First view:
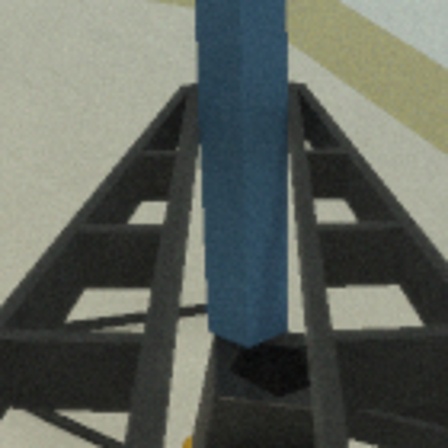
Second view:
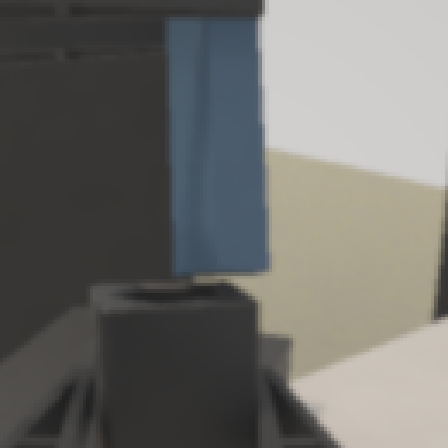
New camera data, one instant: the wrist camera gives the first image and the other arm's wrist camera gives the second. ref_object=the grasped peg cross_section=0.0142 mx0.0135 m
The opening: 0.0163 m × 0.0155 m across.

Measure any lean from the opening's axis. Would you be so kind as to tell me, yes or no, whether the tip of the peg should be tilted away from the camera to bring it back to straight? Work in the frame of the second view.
Yes

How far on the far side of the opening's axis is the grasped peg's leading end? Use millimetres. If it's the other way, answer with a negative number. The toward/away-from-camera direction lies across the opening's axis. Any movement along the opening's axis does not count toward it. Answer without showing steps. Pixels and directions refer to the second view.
6.4

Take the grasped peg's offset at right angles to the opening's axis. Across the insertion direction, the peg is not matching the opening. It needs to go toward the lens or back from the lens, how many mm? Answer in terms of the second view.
Toward the lens, 6.4 mm.

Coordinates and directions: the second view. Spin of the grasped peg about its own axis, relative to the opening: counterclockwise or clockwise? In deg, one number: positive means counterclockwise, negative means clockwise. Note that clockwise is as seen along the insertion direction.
-2

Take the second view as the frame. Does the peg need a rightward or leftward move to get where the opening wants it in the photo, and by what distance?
Leftward, 8.0 mm

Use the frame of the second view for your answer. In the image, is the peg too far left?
No

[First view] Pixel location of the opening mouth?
(275, 364)

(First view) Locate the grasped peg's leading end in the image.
(248, 323)

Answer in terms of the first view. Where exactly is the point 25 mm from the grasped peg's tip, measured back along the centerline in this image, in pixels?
(245, 201)

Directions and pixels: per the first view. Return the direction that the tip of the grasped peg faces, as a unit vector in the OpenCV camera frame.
[0.01, 0.96, 0.28]

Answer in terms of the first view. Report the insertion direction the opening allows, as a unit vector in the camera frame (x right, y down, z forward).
[-0.19, 0.94, 0.28]

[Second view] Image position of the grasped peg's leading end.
(224, 273)

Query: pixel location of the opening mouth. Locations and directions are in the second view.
(170, 293)

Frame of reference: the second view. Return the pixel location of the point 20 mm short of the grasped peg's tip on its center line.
(219, 142)

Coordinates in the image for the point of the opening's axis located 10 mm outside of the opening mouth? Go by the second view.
(168, 223)

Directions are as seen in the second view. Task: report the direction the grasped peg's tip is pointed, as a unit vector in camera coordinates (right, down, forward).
[0.03, 1.00, -0.02]

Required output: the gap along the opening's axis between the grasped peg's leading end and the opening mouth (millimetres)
1.7

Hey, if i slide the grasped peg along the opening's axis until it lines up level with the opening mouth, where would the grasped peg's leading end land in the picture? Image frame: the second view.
(224, 285)

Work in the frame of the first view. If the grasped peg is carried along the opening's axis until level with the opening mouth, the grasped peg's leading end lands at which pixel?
(246, 331)
